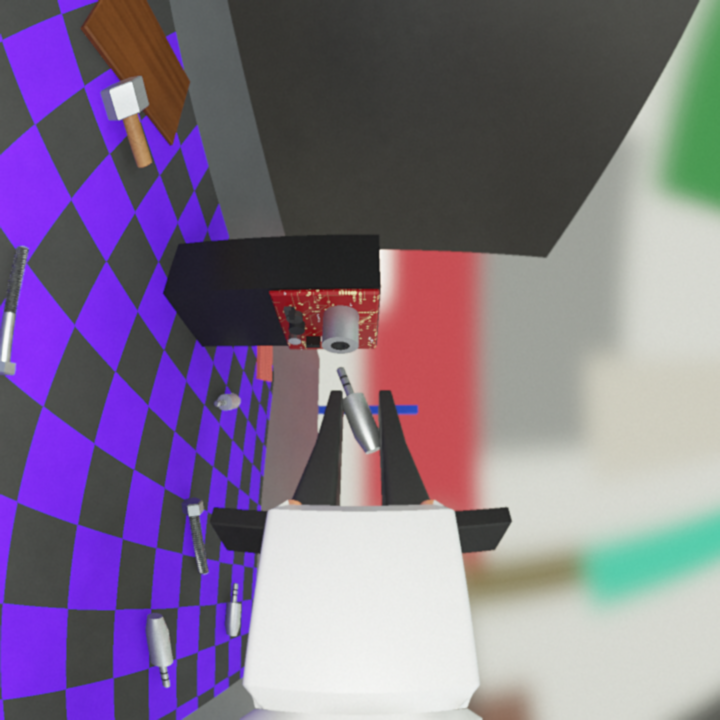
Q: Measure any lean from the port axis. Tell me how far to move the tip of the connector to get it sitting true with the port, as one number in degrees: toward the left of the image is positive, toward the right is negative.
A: -21°

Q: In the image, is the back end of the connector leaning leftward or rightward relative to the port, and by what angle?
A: Rightward, 21°
